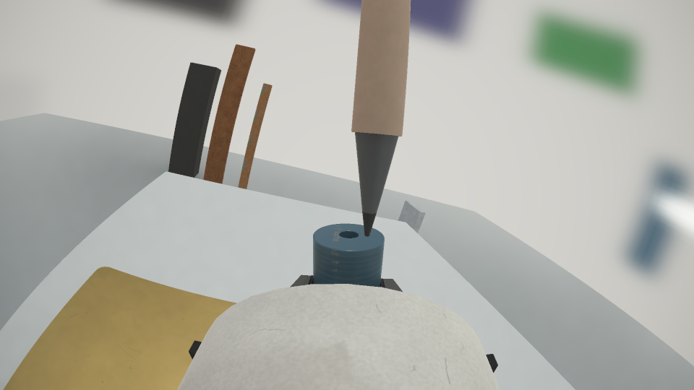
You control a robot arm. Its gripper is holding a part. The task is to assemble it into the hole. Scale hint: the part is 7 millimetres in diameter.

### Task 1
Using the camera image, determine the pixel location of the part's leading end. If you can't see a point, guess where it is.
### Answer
[367, 235]

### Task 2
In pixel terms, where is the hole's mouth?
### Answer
[348, 234]

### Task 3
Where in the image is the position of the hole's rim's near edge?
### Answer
[348, 237]

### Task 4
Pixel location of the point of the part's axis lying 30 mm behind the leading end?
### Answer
[384, 29]

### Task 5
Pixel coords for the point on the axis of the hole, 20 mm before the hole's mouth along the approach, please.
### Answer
[351, 183]

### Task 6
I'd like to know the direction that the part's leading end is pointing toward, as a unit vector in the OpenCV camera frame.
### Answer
[-0.08, 0.98, 0.21]

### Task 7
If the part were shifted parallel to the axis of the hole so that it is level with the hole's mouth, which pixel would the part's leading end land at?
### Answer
[357, 358]

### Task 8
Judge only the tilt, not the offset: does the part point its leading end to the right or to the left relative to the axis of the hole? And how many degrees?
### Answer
Left, 2 deg

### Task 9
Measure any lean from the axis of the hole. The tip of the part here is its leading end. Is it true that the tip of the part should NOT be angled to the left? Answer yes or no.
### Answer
yes

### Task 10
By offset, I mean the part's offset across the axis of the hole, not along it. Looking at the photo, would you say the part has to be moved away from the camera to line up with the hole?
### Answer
Yes

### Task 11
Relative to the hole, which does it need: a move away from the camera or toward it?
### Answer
away
